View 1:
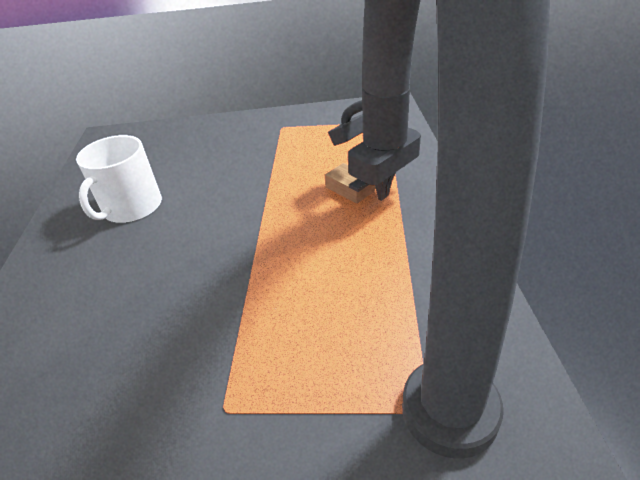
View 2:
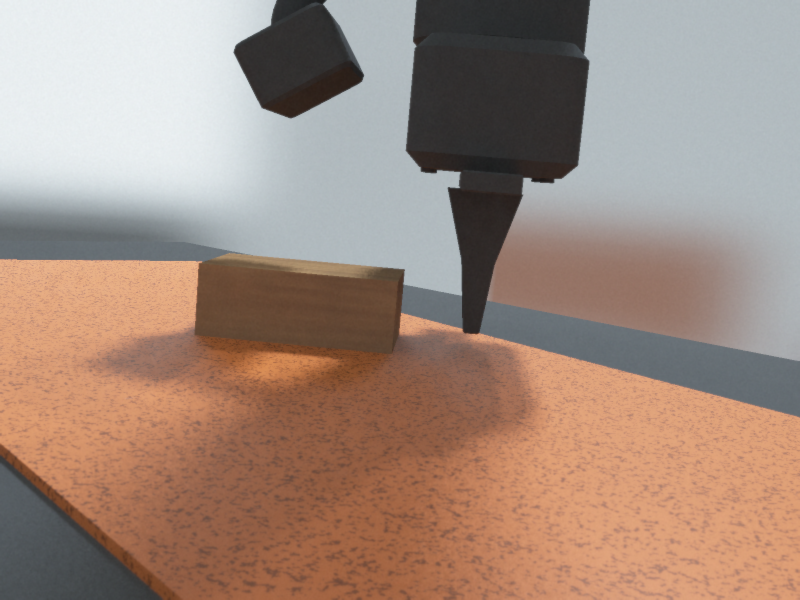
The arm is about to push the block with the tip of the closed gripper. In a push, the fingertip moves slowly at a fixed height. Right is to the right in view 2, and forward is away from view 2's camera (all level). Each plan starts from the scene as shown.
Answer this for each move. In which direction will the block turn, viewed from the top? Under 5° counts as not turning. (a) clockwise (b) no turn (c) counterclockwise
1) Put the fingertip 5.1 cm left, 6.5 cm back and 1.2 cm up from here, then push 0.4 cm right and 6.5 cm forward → c
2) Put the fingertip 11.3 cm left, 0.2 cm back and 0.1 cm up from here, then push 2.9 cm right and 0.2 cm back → b
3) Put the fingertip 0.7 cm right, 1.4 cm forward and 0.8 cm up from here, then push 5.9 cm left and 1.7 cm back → b
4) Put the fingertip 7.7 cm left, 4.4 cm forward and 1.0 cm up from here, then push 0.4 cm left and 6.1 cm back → c
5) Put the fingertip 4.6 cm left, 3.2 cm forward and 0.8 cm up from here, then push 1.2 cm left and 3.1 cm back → b
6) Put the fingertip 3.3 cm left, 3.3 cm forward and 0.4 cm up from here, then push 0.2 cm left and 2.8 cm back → a
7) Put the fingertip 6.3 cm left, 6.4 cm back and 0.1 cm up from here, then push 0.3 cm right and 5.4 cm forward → b
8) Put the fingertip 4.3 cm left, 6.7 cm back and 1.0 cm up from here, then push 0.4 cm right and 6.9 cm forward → c
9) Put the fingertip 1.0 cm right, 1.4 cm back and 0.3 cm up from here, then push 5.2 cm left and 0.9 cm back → a
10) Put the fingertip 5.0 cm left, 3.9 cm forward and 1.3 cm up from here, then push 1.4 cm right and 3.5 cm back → a
